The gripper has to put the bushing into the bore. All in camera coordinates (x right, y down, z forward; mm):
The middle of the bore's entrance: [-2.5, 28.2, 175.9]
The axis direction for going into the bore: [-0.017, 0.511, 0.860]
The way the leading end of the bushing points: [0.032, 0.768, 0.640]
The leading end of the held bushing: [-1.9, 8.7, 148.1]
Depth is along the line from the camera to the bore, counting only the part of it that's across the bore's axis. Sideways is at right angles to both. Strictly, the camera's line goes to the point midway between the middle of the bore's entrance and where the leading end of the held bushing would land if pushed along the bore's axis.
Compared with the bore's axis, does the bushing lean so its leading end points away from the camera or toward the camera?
toward

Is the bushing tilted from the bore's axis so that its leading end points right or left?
right

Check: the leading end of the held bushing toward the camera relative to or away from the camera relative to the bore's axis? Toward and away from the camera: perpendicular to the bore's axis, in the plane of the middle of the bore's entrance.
away
